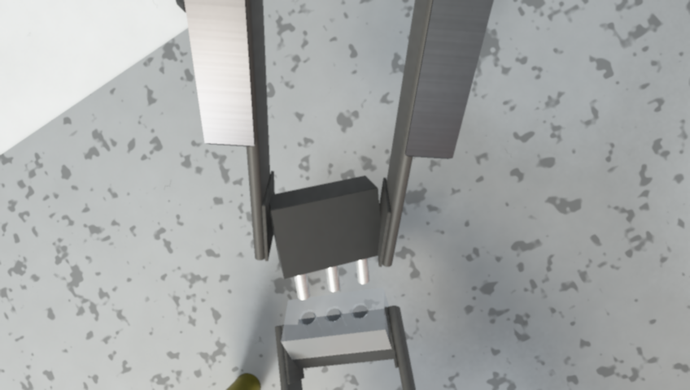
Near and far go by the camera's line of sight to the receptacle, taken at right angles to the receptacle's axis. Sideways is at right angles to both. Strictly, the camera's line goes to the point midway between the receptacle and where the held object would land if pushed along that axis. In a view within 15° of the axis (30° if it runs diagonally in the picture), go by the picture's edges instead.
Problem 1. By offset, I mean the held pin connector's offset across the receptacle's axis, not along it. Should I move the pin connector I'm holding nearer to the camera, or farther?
I should move it farther.

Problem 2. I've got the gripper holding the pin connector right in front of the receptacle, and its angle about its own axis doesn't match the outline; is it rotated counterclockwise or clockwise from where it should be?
It's rotated 21° counterclockwise from where it should be.

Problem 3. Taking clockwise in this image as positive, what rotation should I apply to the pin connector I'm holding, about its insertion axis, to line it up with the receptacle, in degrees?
+21°

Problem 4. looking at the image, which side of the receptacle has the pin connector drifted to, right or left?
right

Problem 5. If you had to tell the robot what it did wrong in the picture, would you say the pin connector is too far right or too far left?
I'd say it's too far right.

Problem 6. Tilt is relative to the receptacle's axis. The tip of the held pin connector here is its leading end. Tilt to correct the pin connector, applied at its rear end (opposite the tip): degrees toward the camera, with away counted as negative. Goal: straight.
10°

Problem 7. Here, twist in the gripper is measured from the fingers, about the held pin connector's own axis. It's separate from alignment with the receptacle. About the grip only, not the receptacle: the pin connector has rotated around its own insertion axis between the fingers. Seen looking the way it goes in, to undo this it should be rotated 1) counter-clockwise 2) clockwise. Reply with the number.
2

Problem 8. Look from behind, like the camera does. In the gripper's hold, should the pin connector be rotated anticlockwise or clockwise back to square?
It should be rotated clockwise by 16 degrees.

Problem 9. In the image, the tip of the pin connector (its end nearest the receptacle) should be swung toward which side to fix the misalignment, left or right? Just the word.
right
